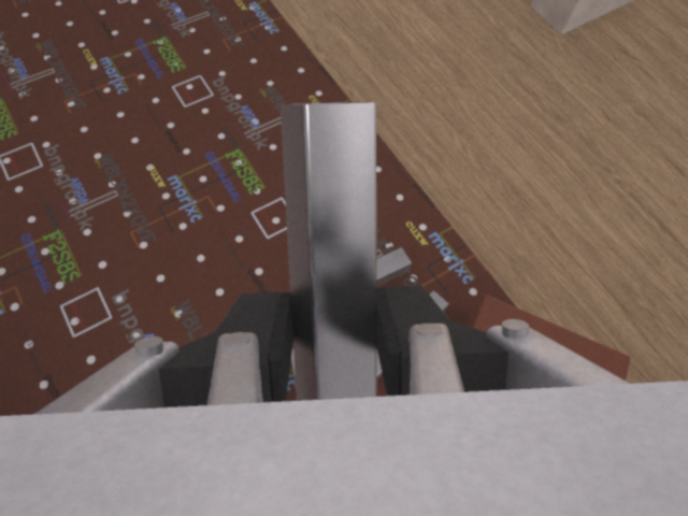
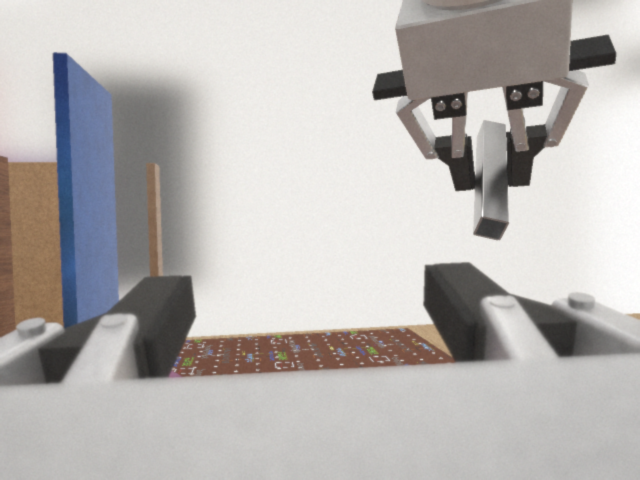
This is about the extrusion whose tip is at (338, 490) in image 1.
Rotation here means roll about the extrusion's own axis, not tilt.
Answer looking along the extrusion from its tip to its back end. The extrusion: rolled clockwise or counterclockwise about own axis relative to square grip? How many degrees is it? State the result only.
Clockwise, 21.5 degrees
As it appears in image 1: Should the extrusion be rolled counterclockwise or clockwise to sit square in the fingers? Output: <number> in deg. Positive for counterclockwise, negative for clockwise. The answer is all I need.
-21.5
